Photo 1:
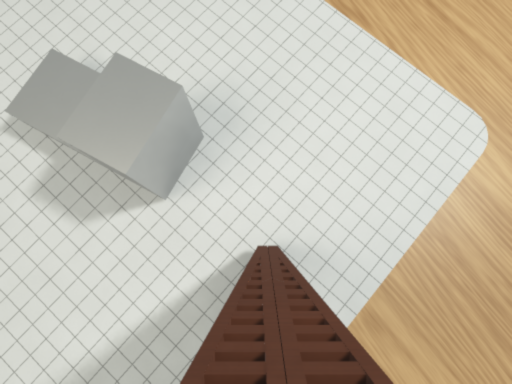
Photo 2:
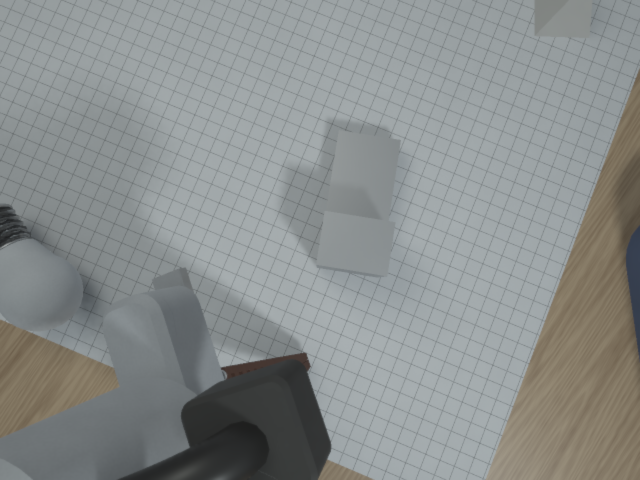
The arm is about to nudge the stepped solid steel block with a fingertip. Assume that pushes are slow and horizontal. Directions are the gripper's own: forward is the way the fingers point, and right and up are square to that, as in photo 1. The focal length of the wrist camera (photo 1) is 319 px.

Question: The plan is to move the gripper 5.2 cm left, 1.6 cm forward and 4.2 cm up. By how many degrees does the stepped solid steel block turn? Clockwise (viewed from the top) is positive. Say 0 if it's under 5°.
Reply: 0

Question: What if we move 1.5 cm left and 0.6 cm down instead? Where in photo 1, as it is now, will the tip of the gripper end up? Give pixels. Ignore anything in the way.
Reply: (233, 270)
